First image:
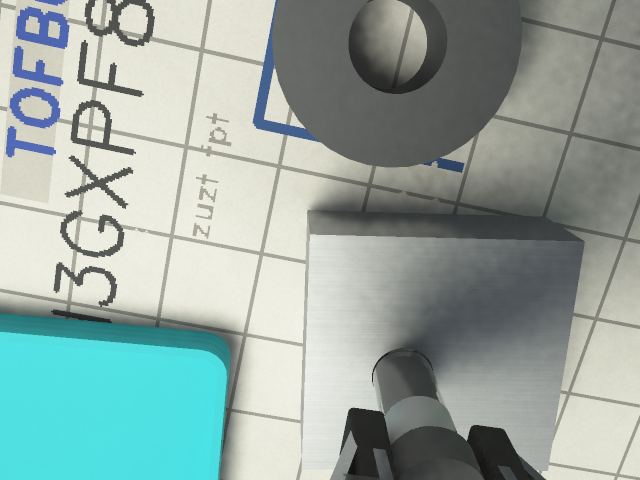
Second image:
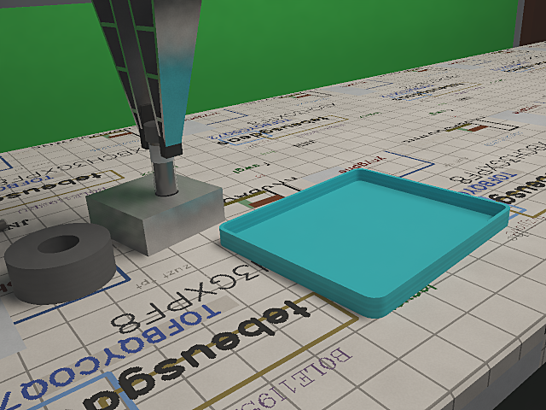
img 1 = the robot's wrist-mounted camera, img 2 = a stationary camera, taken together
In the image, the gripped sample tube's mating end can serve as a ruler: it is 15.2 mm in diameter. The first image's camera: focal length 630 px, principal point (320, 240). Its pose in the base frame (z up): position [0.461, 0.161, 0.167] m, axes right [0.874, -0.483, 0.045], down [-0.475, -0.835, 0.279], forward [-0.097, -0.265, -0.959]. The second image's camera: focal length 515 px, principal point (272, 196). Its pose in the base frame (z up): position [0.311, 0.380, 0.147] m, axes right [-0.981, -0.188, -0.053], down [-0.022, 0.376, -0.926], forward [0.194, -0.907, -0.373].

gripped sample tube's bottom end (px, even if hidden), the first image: (402, 376)
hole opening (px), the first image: (402, 376)
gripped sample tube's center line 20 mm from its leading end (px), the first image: (415, 419)
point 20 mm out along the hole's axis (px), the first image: (417, 419)
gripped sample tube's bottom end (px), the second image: (166, 192)
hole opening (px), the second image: (166, 192)
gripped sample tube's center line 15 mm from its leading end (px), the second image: (164, 171)
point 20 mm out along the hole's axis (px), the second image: (162, 164)
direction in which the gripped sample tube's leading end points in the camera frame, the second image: [0.03, 0.92, 0.39]
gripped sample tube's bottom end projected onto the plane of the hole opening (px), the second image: (166, 192)
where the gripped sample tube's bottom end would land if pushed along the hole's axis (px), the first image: (402, 375)
